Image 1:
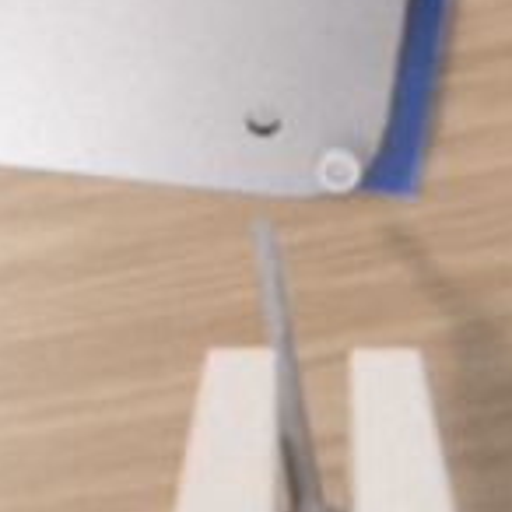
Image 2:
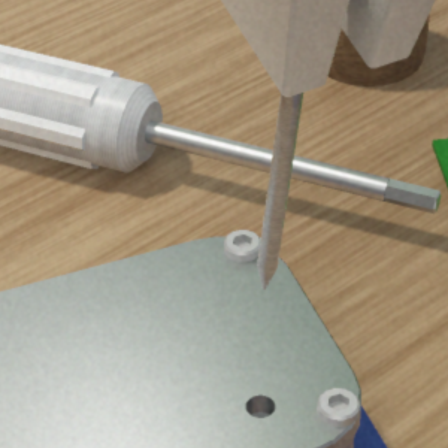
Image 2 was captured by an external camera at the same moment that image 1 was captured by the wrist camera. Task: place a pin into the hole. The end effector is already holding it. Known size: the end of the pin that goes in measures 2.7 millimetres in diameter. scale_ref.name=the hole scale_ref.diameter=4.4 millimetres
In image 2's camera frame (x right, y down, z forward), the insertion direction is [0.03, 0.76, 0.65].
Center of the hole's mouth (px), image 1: [263, 121]
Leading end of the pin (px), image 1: [257, 213]
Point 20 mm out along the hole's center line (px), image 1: [258, 188]
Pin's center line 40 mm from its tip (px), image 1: [295, 433]
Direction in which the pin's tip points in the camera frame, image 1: [-0.10, -0.37, 0.92]
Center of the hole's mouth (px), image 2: [260, 406]
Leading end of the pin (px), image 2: [264, 288]
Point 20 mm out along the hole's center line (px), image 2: [260, 306]
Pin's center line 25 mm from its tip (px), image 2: [286, 136]
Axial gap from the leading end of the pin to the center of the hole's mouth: 24.2 mm
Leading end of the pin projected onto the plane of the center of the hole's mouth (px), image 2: [264, 411]
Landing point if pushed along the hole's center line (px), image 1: [263, 128]
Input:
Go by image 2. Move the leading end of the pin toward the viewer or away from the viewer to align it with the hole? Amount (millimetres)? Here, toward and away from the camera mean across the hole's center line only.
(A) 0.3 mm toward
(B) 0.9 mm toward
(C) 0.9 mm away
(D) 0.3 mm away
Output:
C
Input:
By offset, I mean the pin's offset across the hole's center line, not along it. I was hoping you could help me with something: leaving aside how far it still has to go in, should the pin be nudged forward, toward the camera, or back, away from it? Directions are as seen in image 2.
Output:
back
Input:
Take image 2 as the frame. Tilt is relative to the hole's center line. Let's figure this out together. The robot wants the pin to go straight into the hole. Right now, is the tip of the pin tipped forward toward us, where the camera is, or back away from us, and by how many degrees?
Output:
Forward toward us, 2 degrees.
